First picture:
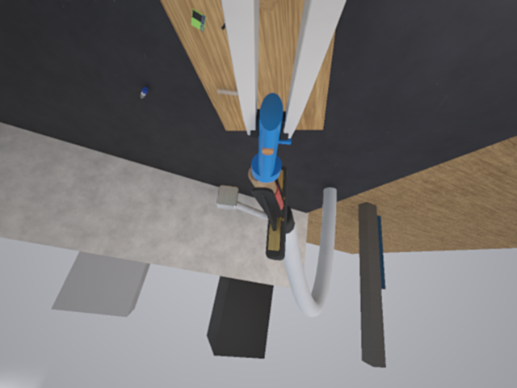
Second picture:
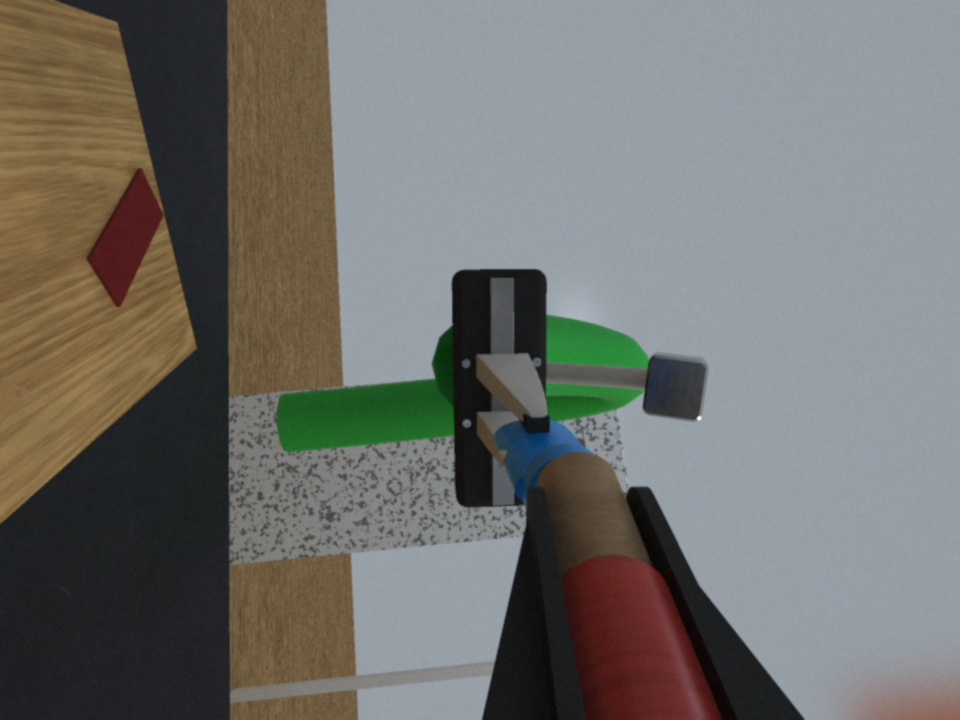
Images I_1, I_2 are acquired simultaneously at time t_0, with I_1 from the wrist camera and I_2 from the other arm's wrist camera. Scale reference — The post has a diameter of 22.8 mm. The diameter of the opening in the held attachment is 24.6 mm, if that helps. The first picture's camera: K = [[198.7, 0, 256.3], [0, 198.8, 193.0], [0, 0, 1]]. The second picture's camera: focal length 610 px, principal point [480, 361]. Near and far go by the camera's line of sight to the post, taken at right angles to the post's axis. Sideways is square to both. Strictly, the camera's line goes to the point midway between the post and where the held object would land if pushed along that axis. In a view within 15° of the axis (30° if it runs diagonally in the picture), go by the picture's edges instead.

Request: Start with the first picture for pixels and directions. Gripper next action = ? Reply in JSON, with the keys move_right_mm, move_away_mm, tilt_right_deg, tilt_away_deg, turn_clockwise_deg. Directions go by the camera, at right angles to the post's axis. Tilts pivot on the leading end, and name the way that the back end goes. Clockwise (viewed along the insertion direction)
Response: {"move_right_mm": -6.8, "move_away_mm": 3.4, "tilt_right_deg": -13, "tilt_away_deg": 1, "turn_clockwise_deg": 0}
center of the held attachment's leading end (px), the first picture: [265, 170]
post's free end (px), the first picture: [259, 172]
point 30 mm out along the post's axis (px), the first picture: [251, 156]
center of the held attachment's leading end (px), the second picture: [572, 499]
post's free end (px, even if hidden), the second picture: [576, 484]
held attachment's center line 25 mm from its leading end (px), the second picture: [555, 472]
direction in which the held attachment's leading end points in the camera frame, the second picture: [0.08, 0.14, -0.99]
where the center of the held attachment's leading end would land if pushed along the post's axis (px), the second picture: [574, 507]
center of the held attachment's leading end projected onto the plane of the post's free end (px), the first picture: [266, 172]

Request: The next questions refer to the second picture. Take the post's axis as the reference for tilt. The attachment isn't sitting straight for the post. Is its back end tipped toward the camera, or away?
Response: Away

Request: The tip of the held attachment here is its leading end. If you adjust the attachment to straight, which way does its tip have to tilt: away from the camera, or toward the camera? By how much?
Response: Away from the camera, 11 degrees
